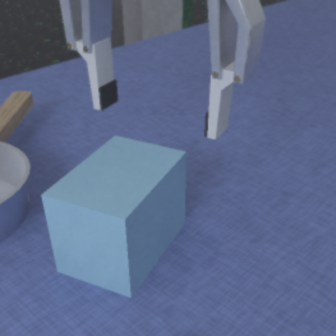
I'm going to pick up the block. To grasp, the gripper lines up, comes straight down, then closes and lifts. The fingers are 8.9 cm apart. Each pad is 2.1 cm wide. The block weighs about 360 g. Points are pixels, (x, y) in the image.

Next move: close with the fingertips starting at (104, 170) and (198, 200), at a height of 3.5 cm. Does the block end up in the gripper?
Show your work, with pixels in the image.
Way in: clear.
The fingers overlap it by 3.4 cm from their tips.
Width at the pads: 6.2 cm
Once gripped, the pads press on it head-on.
Weight: about 360 g
Center of mass: (122, 211), 4.2 cm horizontally from the middle of where it's gripped
The pads can hold that.
Answer: Yes.
